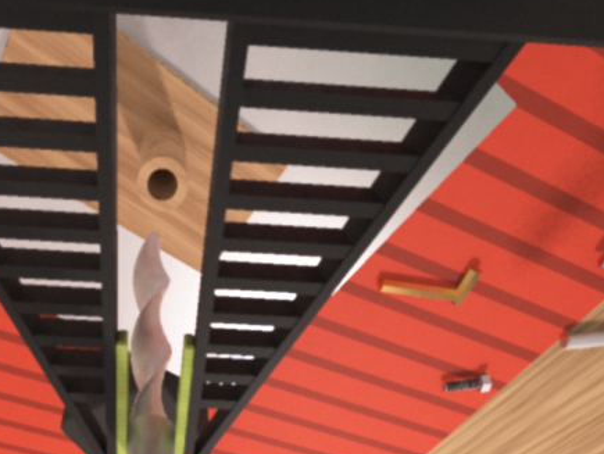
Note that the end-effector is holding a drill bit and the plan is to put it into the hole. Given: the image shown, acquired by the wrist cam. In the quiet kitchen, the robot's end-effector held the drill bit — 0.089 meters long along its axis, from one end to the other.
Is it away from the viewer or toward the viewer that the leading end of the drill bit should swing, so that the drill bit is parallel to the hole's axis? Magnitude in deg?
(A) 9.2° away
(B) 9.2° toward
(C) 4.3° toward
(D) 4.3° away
A
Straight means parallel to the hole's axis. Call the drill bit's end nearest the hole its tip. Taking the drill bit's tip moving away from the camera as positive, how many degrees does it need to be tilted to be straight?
9.2°
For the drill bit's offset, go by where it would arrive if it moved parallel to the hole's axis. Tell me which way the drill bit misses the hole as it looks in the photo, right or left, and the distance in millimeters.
Left, 2.1 millimeters
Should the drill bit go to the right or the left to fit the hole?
It should go to the right.
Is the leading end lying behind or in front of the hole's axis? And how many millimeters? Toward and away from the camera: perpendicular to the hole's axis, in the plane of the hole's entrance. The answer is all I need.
0.8 mm in front
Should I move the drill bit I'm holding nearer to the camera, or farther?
I should move it farther.
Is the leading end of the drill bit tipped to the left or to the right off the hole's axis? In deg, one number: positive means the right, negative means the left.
-1.3
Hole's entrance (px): [162, 185]
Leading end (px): [151, 246]
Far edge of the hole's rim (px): [161, 200]
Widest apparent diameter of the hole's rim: 32 px
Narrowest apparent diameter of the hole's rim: 31 px
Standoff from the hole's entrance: 37.7 mm
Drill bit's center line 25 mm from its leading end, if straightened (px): [149, 309]
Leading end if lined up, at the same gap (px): [160, 250]
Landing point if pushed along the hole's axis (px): [155, 181]
